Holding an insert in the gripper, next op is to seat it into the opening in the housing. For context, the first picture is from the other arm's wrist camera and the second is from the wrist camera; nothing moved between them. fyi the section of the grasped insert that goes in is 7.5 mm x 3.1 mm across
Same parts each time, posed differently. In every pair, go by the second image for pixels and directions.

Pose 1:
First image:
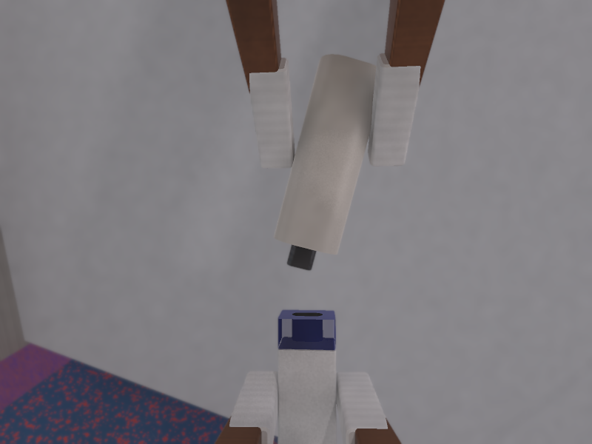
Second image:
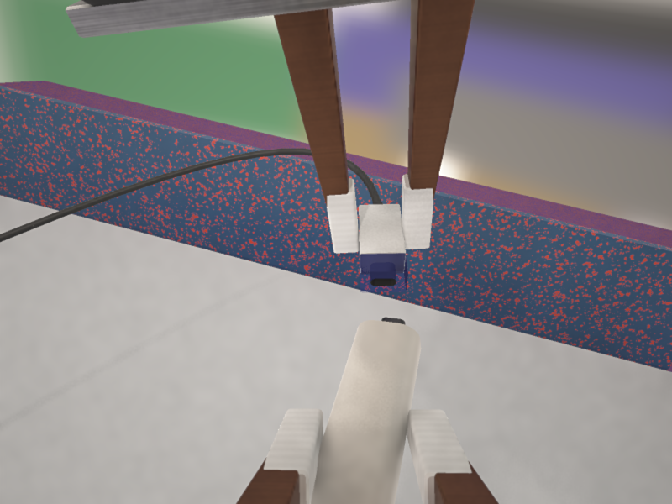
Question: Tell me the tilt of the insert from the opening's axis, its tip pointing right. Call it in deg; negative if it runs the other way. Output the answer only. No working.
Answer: 14.9

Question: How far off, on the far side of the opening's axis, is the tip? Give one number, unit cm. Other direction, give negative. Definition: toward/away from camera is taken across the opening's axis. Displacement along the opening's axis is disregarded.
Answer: 0.34

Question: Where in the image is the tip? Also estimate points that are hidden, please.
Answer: (393, 321)

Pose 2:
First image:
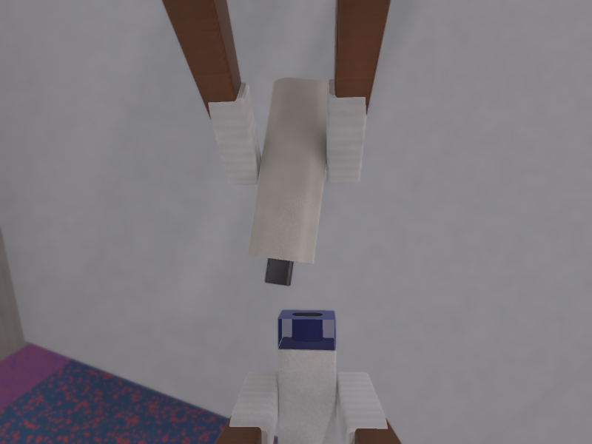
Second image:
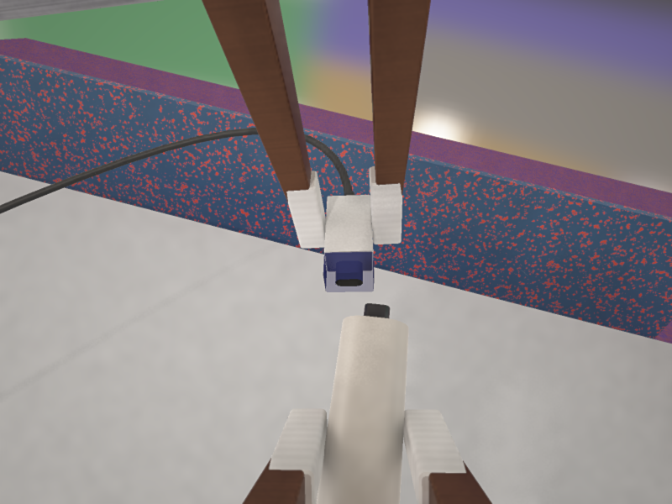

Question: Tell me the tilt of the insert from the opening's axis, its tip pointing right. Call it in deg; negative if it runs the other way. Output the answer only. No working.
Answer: 7.4

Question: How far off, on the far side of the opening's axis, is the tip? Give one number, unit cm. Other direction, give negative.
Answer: 0.00

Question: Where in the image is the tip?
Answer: (377, 306)

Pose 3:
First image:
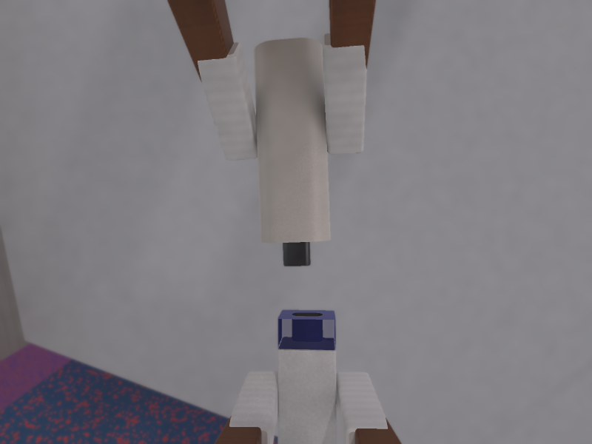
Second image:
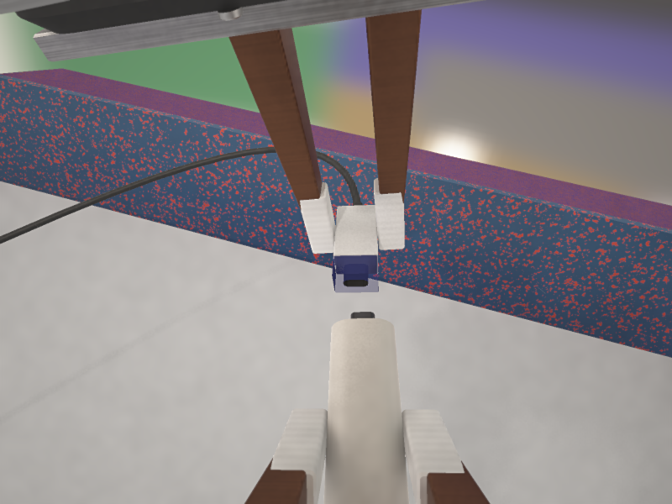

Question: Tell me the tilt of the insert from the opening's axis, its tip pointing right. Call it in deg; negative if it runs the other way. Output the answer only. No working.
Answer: -1.6

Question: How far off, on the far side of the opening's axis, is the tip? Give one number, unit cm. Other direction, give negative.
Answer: -0.29

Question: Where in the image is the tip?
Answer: (362, 314)
